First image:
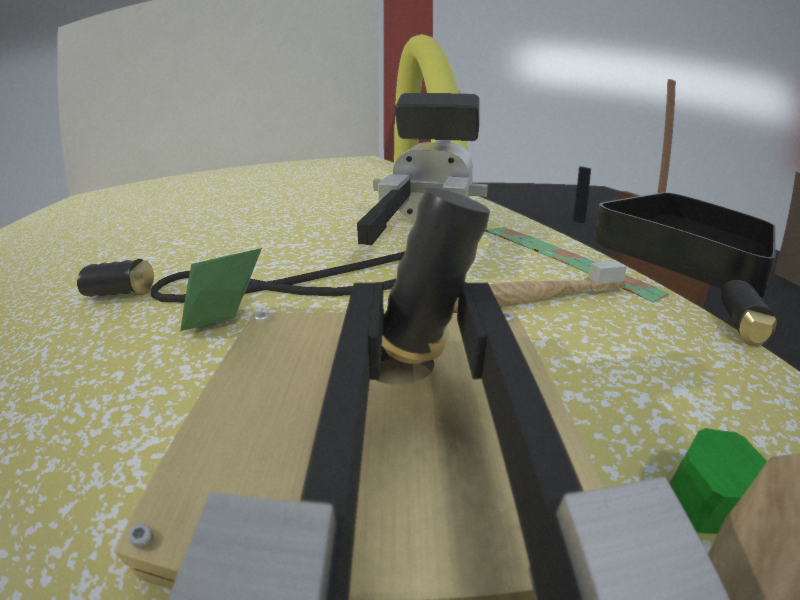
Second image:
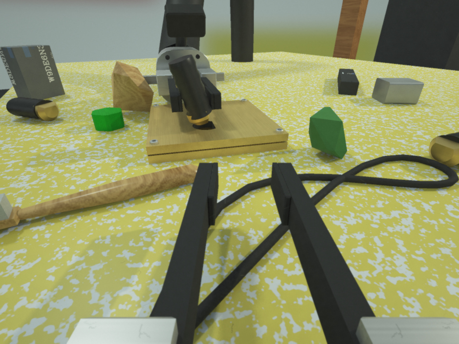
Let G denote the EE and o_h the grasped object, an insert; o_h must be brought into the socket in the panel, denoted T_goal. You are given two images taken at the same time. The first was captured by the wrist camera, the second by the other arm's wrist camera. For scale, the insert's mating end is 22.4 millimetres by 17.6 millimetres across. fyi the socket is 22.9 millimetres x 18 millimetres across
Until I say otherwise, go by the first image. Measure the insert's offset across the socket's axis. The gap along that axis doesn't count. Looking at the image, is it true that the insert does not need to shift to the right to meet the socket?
Yes

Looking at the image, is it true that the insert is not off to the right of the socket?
No
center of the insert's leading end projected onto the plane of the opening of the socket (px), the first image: (404, 360)
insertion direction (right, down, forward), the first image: [0.00, 0.90, 0.43]
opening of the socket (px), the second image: (206, 125)

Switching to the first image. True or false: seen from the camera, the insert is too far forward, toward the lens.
False

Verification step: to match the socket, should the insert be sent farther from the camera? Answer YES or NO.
NO
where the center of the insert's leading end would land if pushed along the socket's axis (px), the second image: (203, 125)
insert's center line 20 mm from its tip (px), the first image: (424, 294)
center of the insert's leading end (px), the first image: (404, 349)
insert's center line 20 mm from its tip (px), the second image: (194, 98)
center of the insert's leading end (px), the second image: (203, 121)

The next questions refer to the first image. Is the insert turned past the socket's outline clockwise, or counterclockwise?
clockwise

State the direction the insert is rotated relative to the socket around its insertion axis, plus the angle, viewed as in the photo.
clockwise, 12°
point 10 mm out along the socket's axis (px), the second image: (205, 113)

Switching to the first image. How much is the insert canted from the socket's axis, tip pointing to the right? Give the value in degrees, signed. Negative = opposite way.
-17
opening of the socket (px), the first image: (398, 362)
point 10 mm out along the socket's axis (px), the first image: (398, 335)

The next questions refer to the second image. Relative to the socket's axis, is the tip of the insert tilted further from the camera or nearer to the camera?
further

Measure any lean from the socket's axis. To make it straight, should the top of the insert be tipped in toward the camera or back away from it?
It should be tipped 3 degrees back away from the camera.

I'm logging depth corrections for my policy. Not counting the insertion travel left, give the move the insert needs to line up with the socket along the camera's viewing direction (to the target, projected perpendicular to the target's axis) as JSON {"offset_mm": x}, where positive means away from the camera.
{"offset_mm": 1}

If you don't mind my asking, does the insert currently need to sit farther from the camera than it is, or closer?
farther
